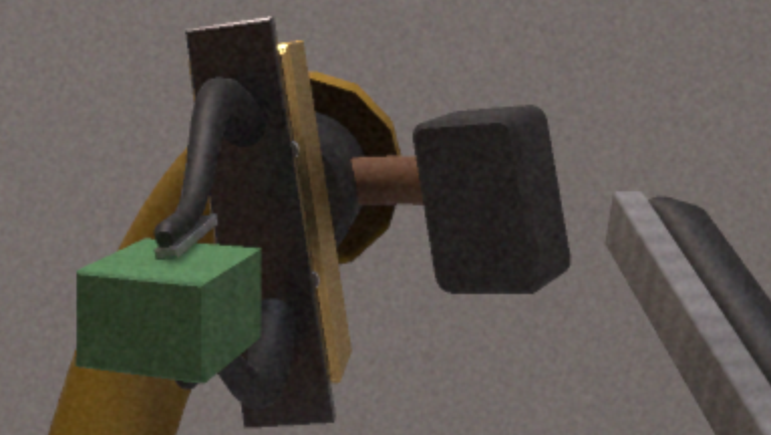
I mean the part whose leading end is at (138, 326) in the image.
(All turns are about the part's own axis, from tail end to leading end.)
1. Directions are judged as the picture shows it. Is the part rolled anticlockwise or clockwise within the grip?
Clockwise
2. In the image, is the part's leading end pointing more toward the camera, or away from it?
Toward
